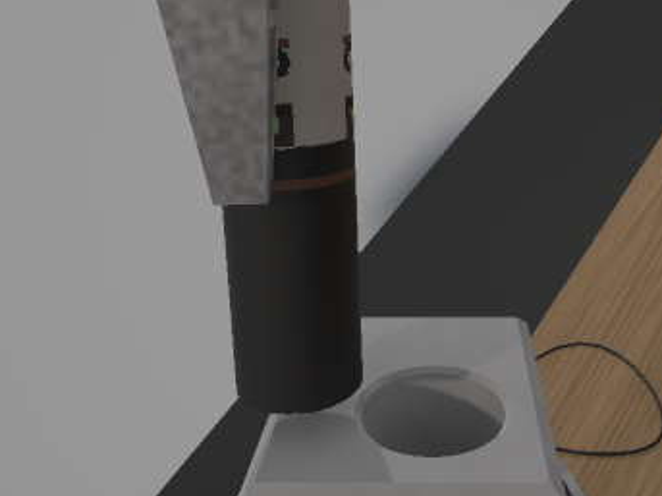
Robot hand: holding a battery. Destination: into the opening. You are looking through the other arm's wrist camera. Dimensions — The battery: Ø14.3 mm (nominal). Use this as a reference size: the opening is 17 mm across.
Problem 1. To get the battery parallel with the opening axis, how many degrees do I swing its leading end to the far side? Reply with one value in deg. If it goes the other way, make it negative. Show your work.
If it were straight, the battery would be seen about 59° from end-on
It's seen about 62° from end-on
Its back end leans 62 - 59 = 3° to the far side, so its leading end points to the near side
So: 3
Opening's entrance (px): (433, 406)
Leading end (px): (300, 384)
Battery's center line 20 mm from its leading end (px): (291, 217)
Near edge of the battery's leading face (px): (296, 417)
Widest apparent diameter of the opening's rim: 145 px
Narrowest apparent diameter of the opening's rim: 84 px
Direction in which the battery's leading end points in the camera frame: [0.01, 0.97, 0.23]
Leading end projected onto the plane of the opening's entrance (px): (302, 410)
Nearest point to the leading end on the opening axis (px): (433, 380)
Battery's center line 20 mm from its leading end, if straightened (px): (290, 220)
